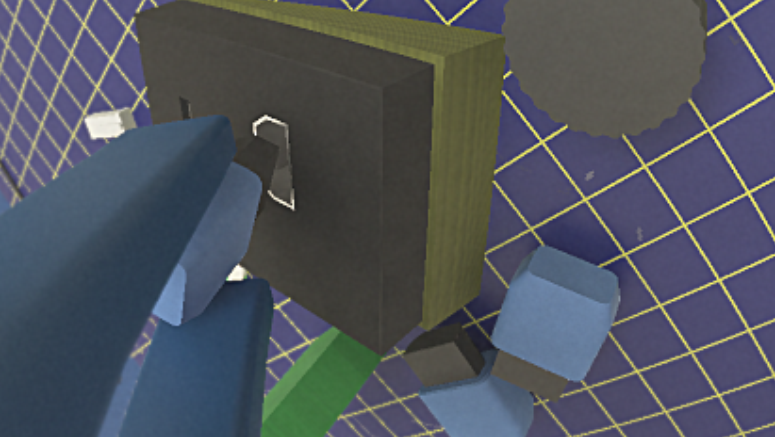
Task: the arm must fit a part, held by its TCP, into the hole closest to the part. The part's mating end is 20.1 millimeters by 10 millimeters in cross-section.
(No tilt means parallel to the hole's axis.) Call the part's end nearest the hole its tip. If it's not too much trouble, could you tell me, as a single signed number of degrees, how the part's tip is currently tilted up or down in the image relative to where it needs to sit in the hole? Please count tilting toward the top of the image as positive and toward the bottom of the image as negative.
+16°

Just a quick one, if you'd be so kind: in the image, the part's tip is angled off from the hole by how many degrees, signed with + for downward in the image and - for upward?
-16°

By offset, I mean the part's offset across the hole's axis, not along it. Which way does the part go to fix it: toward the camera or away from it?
Toward the camera, 2.2 mm.

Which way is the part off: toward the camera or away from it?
Away from the camera, 2.2 mm.

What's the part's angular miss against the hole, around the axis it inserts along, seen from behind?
21 degrees clockwise

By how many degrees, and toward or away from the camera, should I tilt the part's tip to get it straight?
13 degrees, toward the camera.
